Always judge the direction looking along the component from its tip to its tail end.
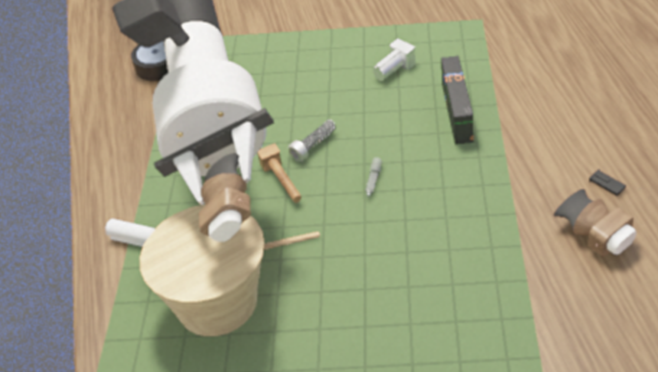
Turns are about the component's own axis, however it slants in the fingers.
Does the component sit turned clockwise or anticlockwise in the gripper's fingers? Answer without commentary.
anticlockwise
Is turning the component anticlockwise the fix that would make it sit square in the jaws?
no
